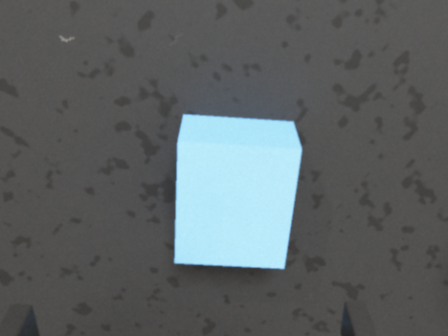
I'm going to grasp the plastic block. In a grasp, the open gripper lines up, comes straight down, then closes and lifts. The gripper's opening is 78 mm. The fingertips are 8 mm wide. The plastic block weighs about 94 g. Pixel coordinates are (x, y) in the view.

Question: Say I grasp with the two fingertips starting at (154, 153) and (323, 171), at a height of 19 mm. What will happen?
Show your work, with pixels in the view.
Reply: Way in: clear.
The fingers overlap it by 13 mm from their tips.
Width at the pads: 52 mm
Once gripped, the pads press on it head-on.
Weight: about 94 g
Center of mass: (234, 192), 18 mm horizontally from the middle of where it's gripped
The pads can hold that.
Answer: It's held firmly, and lifts cleanly.
